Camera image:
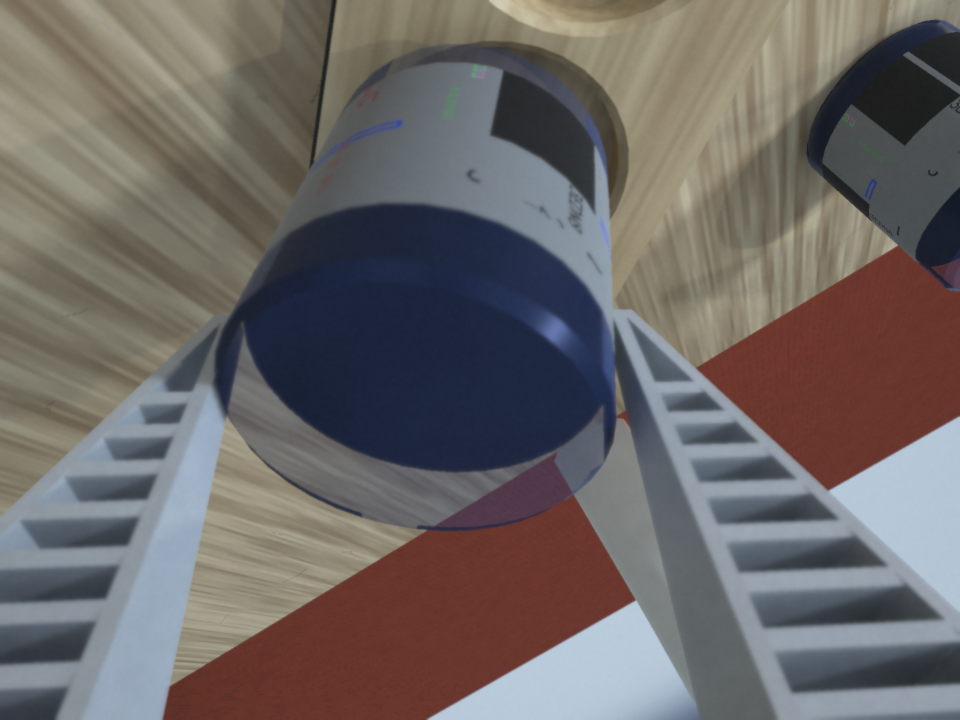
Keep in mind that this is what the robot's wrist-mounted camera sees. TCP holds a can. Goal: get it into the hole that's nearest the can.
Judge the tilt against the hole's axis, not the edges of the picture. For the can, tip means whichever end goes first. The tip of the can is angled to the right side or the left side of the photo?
It is angled to the right side.

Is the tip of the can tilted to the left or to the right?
The tip is tilted to the right.

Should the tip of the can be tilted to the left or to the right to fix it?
The tip should be tilted to the left.

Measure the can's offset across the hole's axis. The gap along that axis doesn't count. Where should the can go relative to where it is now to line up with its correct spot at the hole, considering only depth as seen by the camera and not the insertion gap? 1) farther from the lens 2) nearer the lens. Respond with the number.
1

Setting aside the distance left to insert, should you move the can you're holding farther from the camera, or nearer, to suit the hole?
Farther

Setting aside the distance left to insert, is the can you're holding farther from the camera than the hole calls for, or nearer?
Nearer

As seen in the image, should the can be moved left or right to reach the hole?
Right

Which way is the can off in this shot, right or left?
It's off to the left.

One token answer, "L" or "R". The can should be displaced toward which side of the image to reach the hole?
R

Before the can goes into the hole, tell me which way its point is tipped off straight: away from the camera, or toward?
Away
